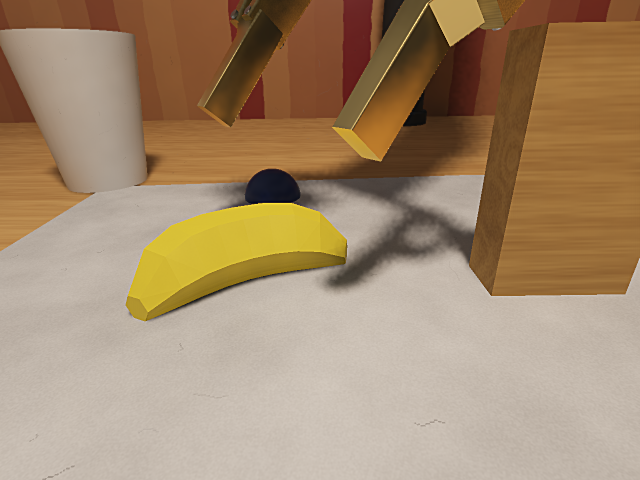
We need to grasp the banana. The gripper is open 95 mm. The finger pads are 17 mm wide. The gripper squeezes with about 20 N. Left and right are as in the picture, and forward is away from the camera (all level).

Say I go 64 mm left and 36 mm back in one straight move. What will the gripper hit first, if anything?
Nothing
